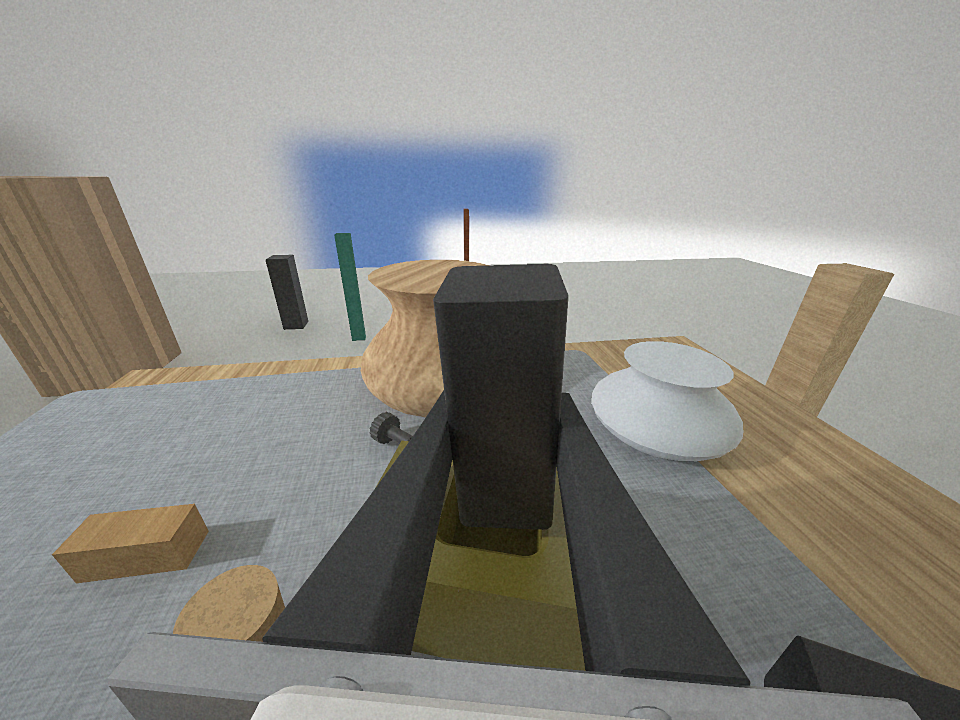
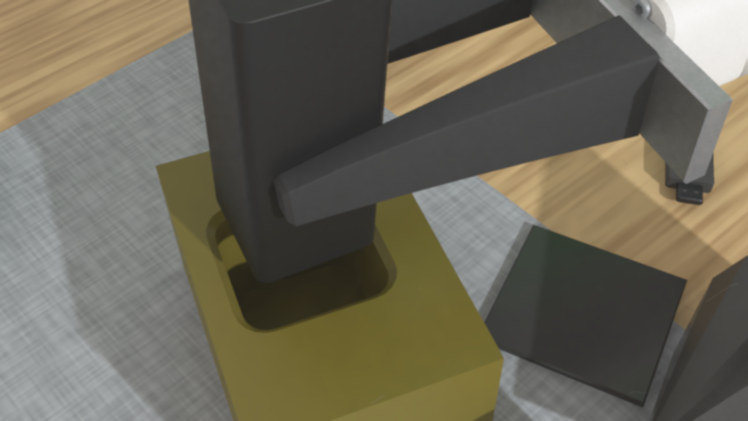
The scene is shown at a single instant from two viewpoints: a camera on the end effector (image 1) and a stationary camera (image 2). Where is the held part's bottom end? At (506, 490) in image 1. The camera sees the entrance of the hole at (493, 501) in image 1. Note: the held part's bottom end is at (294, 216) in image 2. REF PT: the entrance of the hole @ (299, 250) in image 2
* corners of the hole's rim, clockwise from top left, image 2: (208, 218), (343, 178), (396, 284), (249, 332)
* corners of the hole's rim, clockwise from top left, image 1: (456, 461), (543, 472), (542, 555), (432, 537)
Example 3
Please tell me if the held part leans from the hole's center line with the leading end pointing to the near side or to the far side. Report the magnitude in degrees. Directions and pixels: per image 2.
far side, 3°
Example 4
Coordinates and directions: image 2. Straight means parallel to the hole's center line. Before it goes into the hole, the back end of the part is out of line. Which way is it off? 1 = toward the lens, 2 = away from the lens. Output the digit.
1
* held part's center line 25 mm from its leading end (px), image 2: (291, 148)
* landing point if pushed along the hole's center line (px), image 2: (296, 236)
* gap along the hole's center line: 8 mm
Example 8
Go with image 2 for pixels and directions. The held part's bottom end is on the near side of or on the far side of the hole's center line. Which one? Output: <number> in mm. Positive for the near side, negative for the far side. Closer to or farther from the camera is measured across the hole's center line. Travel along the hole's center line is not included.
-5
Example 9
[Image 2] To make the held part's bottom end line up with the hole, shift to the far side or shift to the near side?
near side
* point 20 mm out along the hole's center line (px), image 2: (293, 197)
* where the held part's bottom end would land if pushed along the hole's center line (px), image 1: (505, 505)
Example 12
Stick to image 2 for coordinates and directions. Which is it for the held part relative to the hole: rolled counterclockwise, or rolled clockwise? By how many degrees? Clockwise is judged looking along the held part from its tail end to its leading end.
counterclockwise, 5°
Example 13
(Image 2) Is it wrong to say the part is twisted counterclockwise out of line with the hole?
No
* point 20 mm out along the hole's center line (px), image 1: (495, 461)
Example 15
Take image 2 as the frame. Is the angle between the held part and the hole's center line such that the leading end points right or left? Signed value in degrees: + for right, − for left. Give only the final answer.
-3
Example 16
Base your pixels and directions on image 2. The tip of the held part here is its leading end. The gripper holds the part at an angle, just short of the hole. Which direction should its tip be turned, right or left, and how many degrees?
Right, 3 degrees
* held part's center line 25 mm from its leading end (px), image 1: (505, 437)
